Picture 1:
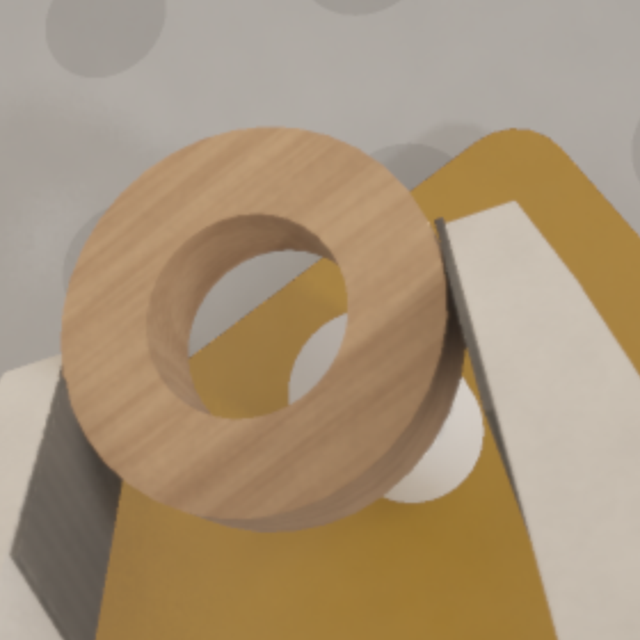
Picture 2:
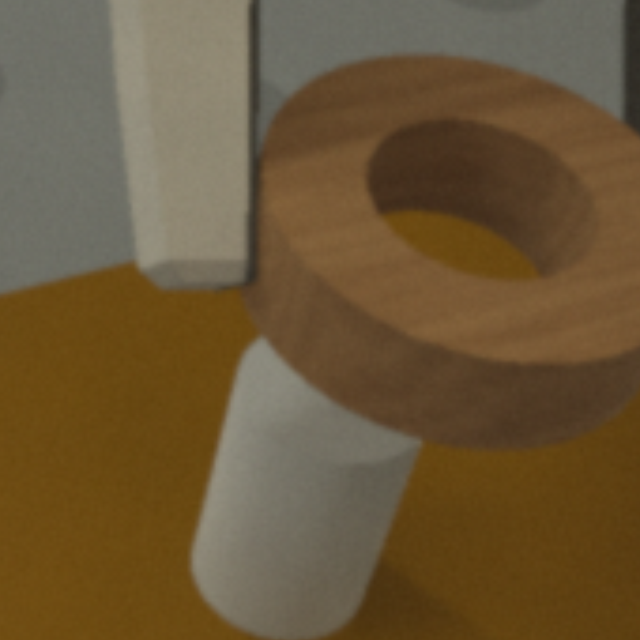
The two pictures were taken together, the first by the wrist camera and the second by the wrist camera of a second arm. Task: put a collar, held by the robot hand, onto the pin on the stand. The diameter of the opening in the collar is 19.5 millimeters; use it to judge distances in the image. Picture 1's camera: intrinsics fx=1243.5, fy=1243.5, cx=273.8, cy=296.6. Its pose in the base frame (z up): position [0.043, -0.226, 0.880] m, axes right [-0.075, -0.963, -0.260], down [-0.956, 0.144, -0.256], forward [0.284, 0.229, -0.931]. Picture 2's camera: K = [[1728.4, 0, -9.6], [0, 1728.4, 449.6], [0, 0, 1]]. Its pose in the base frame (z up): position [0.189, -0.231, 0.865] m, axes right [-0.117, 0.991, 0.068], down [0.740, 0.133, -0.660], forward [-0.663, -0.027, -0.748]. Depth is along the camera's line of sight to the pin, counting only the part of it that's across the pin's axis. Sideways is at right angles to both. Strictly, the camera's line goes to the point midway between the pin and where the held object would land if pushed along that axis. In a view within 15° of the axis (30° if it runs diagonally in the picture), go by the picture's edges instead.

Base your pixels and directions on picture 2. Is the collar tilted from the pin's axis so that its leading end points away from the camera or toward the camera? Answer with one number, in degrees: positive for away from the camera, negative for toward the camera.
1

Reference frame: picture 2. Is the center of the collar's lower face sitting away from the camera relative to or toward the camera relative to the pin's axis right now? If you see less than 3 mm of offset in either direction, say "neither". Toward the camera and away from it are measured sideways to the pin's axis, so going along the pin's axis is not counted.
neither

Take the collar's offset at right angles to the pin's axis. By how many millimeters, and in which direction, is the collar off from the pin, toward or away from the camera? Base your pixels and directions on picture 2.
0.9 mm toward the camera

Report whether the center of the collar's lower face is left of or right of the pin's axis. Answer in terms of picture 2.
Right

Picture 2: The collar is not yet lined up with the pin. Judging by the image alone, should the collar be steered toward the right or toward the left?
Toward the left
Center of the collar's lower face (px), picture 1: [279, 343]
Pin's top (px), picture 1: [370, 390]
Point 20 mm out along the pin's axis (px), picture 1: [331, 351]
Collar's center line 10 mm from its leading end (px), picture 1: [247, 316]
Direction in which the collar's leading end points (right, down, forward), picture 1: [0.30, 0.28, 0.91]
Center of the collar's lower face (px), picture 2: [442, 288]
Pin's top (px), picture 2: [334, 390]
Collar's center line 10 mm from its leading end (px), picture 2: [478, 203]
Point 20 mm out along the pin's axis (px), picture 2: [384, 232]
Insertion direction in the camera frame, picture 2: [-0.07, 0.66, 0.75]
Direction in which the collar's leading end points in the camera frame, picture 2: [-0.10, 0.63, 0.77]
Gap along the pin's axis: 16.6 mm
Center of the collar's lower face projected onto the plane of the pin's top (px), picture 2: [395, 416]
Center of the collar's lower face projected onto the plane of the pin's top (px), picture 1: [317, 376]

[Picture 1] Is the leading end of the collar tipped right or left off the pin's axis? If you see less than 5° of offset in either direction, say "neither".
neither

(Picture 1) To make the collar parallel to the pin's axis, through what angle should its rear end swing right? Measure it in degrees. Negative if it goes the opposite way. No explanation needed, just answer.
2

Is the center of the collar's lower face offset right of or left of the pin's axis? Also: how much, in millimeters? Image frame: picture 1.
5.9 mm left

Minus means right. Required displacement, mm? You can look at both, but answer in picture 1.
-5.9 mm
